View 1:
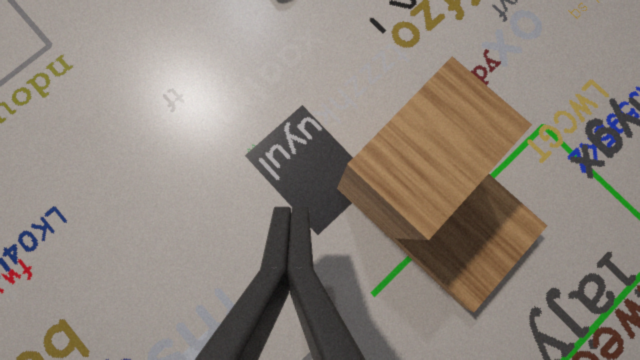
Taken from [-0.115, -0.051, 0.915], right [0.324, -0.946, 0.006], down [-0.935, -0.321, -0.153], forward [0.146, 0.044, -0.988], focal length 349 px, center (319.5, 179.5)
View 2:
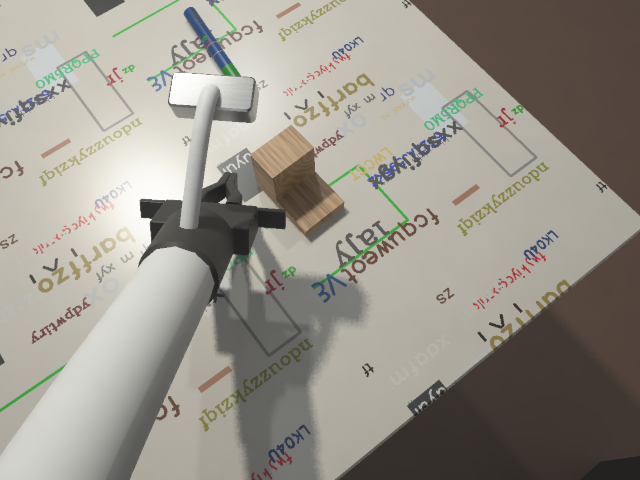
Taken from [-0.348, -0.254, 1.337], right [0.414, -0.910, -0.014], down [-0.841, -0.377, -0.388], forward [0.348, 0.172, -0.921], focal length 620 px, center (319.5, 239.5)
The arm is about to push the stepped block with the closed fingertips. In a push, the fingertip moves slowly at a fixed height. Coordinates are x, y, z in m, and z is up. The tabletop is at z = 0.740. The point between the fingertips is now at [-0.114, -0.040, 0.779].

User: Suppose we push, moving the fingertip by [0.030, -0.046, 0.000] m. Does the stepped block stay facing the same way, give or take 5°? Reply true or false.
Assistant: true
